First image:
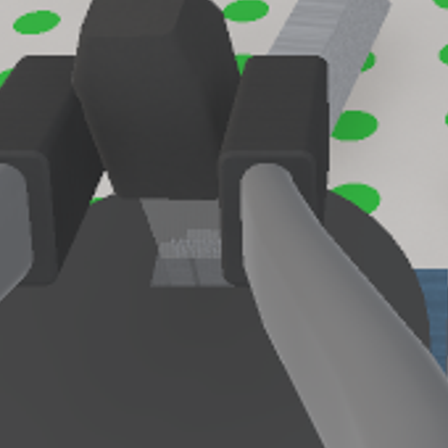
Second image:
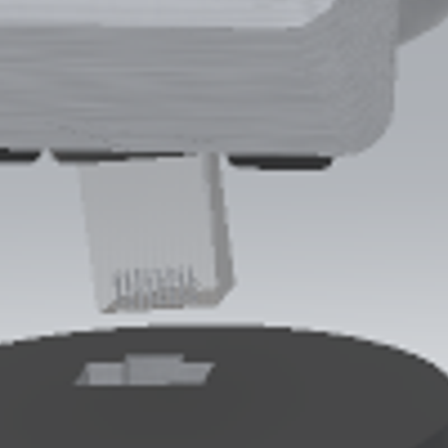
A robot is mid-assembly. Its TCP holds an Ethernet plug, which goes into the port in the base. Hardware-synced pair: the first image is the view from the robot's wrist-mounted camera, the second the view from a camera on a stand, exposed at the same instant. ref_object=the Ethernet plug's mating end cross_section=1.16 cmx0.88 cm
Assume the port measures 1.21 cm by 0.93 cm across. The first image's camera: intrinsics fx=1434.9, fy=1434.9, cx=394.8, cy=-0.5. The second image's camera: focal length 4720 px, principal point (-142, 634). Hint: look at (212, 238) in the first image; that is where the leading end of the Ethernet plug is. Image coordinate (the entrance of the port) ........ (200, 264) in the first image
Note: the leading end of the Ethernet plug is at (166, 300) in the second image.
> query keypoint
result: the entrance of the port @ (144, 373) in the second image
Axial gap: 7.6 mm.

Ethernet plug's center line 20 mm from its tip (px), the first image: (176, 130)
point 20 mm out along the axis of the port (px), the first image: (176, 161)
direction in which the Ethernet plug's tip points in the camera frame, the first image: [0.13, 0.75, 0.65]
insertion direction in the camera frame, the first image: [0.06, 0.75, 0.66]
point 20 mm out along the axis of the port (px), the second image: (130, 165)
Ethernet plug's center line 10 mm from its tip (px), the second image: (152, 195)
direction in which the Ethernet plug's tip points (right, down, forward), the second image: [0.15, 0.94, 0.30]
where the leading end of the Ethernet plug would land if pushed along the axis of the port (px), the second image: (171, 379)
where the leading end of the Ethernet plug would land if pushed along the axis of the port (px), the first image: (220, 276)
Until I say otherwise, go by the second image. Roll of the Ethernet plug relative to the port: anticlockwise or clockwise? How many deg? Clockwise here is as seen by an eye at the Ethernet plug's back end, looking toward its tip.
4° clockwise
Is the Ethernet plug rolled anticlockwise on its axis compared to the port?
no
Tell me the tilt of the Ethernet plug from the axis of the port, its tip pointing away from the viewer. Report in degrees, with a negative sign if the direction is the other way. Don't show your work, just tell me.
-1
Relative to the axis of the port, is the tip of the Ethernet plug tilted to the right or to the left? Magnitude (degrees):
4° right
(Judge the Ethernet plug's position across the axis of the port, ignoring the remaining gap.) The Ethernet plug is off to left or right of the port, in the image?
Right
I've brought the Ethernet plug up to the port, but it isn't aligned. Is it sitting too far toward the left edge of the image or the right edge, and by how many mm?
The right edge, 2 mm
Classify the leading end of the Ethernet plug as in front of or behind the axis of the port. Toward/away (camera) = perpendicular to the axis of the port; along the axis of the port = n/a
in front
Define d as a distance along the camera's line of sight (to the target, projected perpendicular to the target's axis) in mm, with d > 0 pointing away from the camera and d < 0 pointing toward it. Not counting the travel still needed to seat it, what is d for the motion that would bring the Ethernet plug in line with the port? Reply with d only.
2
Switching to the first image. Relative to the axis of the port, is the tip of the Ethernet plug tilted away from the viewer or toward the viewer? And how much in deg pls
1° toward
